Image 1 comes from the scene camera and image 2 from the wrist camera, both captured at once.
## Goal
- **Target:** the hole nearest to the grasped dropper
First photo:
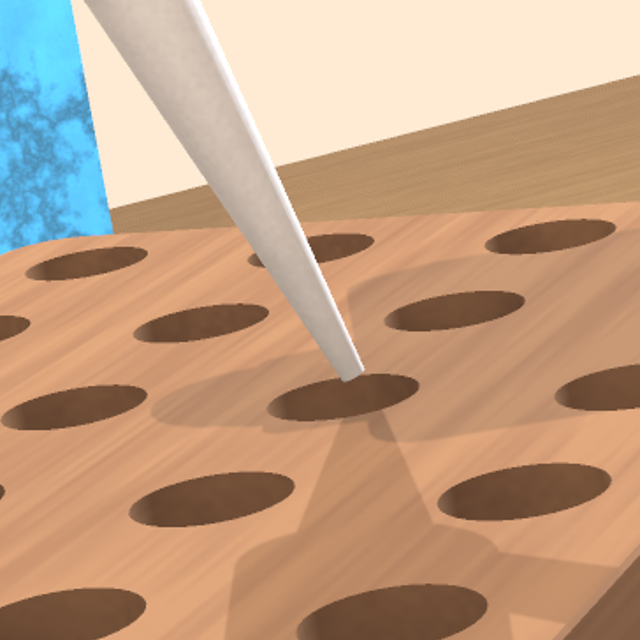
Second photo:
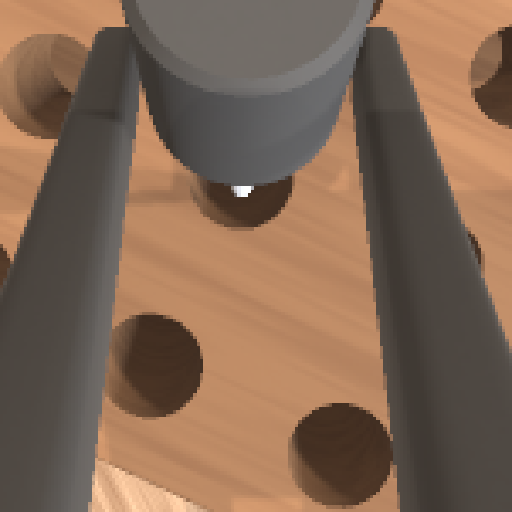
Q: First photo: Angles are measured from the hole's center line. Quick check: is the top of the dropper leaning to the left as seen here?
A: Yes.
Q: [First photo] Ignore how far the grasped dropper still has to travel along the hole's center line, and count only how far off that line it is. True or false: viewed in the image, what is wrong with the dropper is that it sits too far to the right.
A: True
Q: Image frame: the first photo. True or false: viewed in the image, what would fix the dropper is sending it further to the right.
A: False
